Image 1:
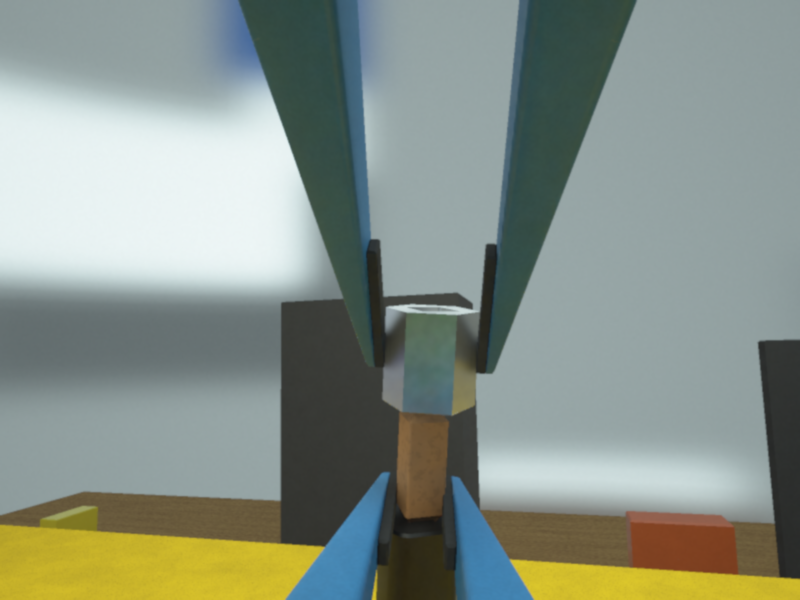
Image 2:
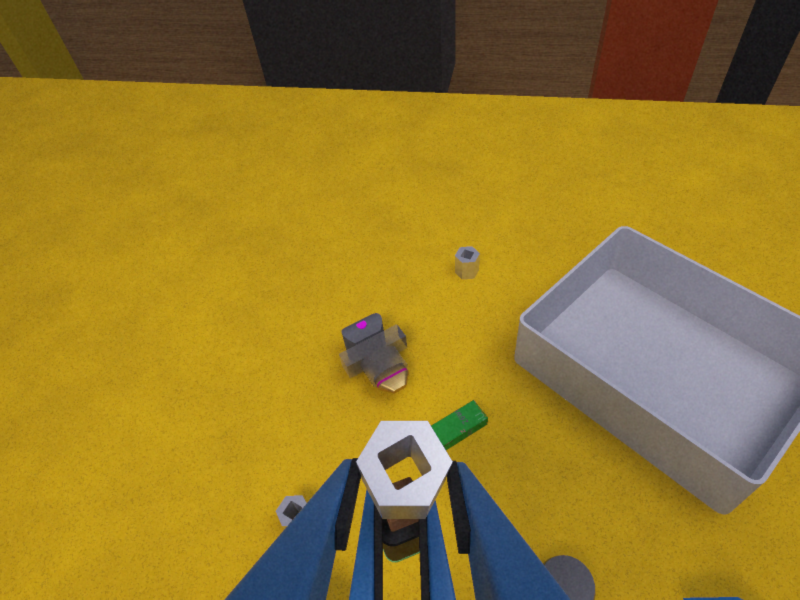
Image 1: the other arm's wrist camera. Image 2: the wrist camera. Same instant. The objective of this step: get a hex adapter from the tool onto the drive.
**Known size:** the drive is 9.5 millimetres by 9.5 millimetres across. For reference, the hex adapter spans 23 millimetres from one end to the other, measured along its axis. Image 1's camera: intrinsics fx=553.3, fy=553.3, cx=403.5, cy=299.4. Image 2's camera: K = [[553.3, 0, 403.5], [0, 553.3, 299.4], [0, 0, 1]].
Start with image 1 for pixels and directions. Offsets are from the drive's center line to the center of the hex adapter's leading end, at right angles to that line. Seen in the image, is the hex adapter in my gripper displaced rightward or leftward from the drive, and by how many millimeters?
Rightward, 1 mm
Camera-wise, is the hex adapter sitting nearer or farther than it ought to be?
farther
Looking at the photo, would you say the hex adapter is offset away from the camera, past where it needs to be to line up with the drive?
Yes
